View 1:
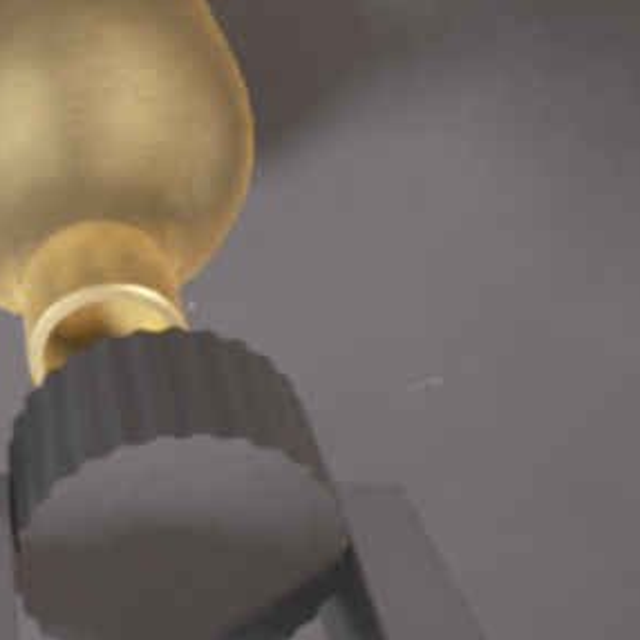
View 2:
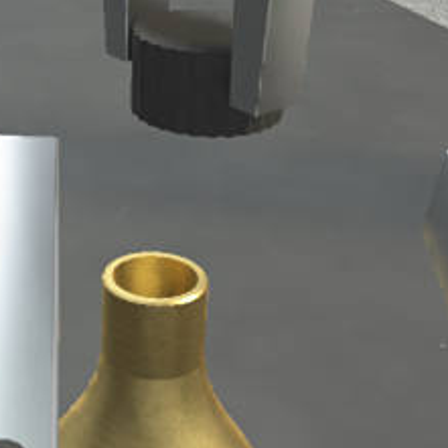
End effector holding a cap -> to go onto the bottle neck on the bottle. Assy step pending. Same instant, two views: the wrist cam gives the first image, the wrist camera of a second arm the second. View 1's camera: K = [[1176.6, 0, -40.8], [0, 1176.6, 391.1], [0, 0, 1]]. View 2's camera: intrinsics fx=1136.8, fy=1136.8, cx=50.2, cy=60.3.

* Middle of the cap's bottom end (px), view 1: [155, 450]
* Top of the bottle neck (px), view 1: [109, 356]
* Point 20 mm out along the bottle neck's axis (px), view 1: [129, 477]
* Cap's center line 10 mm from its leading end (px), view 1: [172, 533]
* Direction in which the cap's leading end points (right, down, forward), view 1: [0.01, -0.59, 0.81]
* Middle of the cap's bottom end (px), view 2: [206, 109]
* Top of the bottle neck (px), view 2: [155, 276]
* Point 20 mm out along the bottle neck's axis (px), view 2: [159, 165]
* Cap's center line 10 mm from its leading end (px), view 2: [209, 50]
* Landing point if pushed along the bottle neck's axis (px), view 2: [198, 261]
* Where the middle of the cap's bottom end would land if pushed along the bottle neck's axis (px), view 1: [121, 280]

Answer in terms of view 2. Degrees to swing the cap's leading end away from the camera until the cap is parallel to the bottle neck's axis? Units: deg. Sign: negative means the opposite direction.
0

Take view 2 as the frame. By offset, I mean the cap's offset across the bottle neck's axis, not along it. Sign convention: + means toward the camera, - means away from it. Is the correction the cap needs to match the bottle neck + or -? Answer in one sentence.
The correction is +.

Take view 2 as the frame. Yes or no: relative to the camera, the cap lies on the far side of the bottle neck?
Yes
